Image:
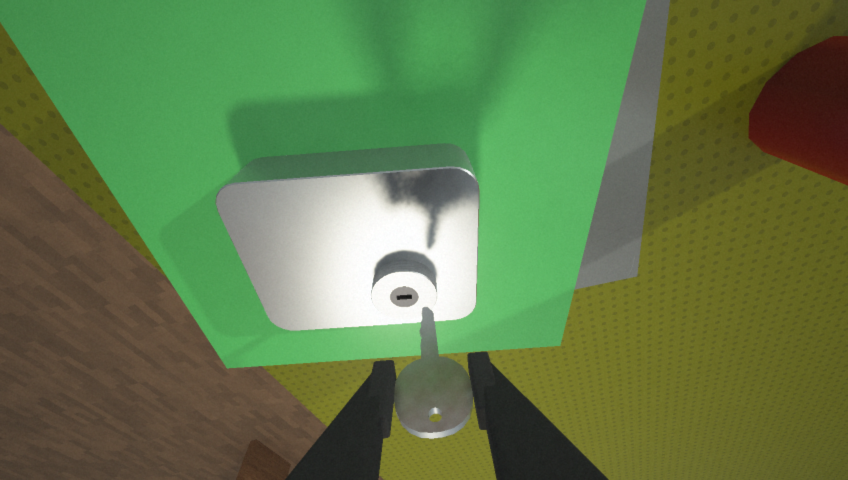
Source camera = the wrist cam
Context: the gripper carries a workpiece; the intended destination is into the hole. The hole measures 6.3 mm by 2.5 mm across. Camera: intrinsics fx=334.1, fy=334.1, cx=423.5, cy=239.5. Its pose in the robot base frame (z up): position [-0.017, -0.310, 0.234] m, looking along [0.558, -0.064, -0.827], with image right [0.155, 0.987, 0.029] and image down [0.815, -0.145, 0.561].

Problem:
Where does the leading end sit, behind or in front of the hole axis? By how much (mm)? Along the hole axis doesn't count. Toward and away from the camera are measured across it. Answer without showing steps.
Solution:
3.9 mm in front
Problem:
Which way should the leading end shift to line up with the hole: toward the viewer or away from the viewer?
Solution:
away
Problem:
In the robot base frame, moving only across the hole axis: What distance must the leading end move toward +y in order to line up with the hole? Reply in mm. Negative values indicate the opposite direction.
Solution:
-8.8
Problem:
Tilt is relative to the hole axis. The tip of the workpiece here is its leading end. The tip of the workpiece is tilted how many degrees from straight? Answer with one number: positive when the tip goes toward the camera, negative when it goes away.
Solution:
+1.9°
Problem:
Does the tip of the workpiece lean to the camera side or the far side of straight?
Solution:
It leans to the camera side, by 1.9°.
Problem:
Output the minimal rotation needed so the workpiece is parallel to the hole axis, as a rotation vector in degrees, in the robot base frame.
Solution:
[2, -2, 0]
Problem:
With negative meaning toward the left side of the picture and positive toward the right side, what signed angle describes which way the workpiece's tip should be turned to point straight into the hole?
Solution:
+2.3°
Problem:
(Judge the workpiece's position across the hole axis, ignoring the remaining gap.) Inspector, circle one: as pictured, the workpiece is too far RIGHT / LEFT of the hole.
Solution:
Right
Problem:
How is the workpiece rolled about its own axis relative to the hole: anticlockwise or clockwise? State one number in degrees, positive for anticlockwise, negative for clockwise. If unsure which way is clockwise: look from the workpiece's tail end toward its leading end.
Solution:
1.9
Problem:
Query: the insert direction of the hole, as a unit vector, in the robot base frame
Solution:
[0.00, 0.00, -1.00]
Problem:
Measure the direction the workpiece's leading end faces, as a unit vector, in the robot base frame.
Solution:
[-0.04, -0.03, -1.00]
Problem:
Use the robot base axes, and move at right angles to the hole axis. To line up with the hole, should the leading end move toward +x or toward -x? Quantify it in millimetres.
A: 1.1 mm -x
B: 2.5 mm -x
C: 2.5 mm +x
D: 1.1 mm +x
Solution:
C
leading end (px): (425, 308)
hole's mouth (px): (404, 297)
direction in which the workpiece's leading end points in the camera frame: [-0.07, -0.59, 0.81]
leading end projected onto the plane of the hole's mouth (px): (424, 289)
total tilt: 3.0 degrees
